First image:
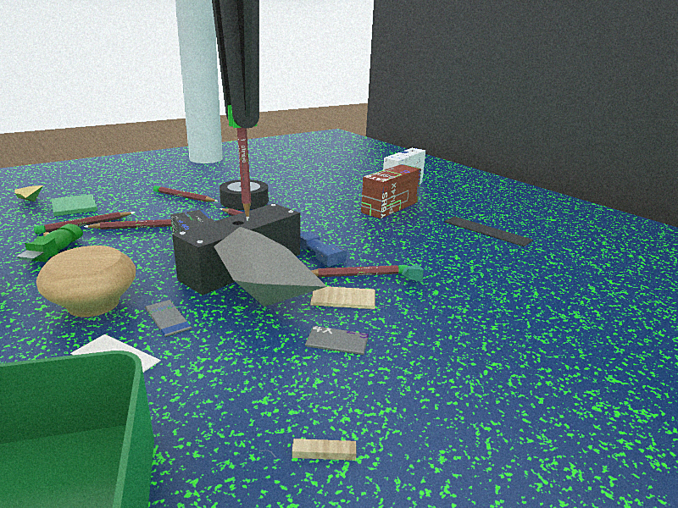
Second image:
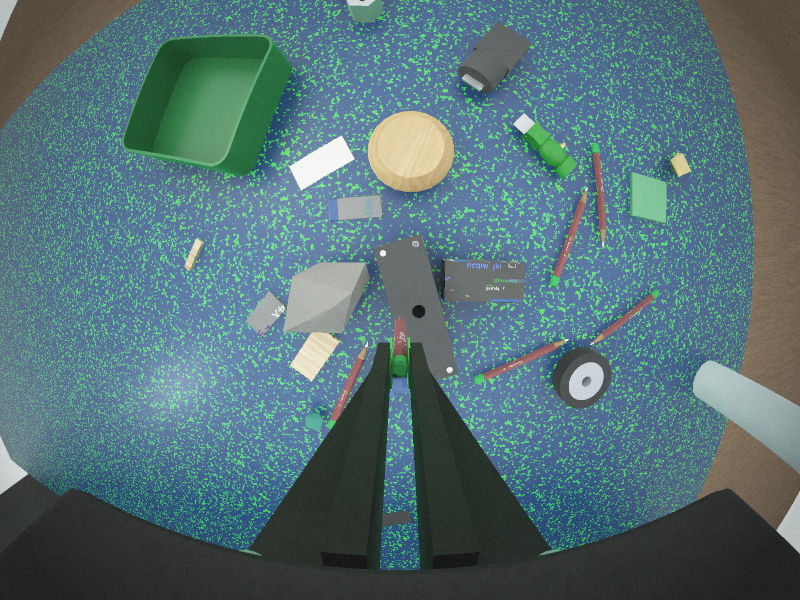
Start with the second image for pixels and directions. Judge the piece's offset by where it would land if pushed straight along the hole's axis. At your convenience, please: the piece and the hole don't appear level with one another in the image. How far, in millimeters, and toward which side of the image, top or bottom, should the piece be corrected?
Toward the top, 3.0 mm
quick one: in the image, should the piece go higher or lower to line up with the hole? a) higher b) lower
a
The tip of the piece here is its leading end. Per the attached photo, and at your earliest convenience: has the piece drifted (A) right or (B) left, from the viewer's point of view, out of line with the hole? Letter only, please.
B
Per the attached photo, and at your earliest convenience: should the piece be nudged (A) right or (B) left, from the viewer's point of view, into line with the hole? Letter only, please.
A
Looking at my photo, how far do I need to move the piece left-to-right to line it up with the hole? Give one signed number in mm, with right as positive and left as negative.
+12.5 mm
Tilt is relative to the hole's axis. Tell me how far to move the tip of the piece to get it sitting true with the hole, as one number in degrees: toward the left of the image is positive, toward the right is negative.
-3°
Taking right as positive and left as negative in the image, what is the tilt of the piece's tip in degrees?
-3°
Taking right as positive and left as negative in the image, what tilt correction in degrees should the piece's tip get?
3°
